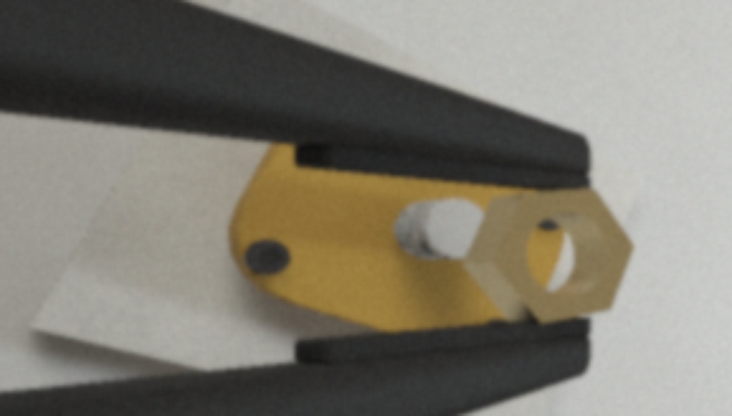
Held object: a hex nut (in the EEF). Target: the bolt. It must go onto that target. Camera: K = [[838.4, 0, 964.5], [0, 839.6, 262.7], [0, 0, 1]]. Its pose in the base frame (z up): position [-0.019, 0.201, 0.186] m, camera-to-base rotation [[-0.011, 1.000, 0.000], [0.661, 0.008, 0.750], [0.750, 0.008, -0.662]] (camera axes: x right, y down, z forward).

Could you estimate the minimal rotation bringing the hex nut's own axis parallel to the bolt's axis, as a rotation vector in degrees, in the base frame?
[5, 2, 0]
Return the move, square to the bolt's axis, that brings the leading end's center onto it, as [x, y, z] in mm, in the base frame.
[-4.4, 2.2, 0.0]
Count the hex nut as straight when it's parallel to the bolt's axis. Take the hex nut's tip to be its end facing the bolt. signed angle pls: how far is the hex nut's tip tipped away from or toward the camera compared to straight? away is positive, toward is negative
-4.7°
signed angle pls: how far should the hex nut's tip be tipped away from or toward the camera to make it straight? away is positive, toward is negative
+4.7°
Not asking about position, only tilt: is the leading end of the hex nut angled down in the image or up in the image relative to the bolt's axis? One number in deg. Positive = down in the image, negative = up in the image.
1.5
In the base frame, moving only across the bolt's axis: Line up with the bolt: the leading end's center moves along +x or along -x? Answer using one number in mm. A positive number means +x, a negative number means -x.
-4.4
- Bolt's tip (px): (458, 228)
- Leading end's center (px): (535, 255)
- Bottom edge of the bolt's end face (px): (459, 257)
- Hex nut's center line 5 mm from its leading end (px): (554, 254)
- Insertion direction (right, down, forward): [-0.75, -0.01, 0.66]
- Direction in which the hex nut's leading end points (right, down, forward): [-0.80, 0.02, 0.60]
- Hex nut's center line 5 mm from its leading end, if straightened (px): (551, 255)
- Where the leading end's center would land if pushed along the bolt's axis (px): (443, 255)
